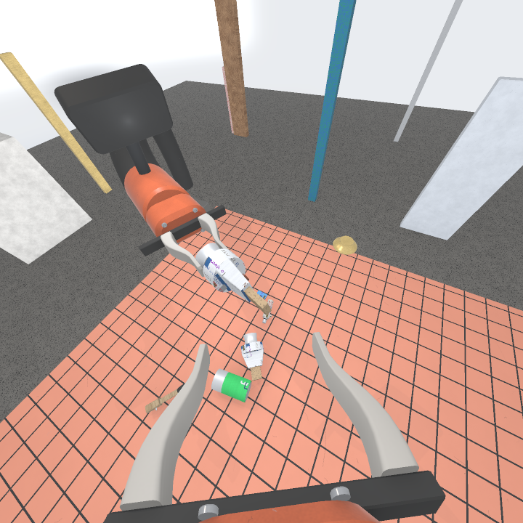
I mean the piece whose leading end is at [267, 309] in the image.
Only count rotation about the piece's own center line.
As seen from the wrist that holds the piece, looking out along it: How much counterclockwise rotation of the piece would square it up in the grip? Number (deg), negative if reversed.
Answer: 11
